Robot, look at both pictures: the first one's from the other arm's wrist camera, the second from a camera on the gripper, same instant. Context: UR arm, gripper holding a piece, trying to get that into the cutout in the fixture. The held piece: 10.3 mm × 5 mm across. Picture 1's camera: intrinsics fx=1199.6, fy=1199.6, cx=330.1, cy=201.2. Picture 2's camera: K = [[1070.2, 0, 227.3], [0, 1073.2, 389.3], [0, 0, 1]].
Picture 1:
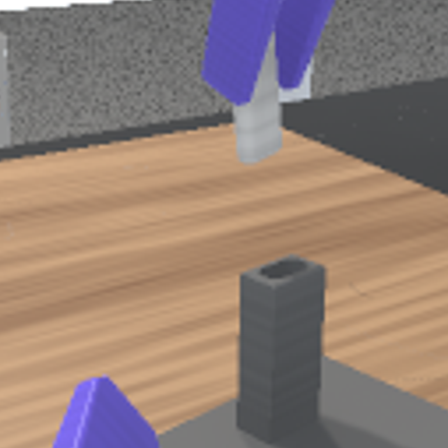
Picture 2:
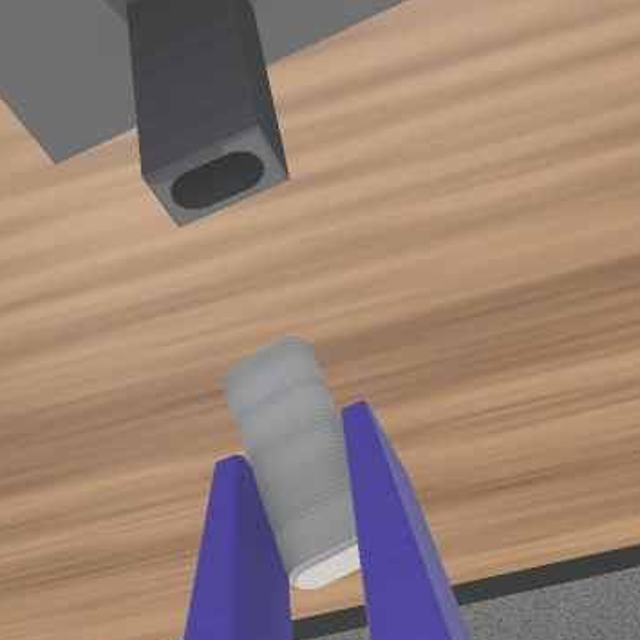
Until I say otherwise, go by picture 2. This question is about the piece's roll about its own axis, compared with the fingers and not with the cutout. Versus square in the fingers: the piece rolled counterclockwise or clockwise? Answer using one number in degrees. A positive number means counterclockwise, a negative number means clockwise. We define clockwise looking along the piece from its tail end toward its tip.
0

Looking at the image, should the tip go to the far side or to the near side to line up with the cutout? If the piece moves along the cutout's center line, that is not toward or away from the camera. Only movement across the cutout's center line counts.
Near side

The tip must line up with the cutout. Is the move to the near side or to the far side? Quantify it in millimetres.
Near side, 7 mm

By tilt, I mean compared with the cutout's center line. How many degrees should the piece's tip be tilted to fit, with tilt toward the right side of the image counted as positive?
9°

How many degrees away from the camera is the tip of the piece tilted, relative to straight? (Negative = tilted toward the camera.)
3°
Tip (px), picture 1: [260, 154]
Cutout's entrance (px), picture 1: [284, 268]
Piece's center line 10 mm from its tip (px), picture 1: [256, 106]
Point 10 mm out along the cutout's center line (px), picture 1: [286, 220]
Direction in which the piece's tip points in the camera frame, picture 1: [0.05, 0.89, 0.45]
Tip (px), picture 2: [264, 362]
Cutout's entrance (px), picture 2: [217, 181]
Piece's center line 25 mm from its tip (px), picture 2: [337, 553]
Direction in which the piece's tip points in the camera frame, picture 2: [-0.25, -0.72, 0.64]
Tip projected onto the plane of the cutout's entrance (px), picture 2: [241, 224]
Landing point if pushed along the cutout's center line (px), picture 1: [257, 257]
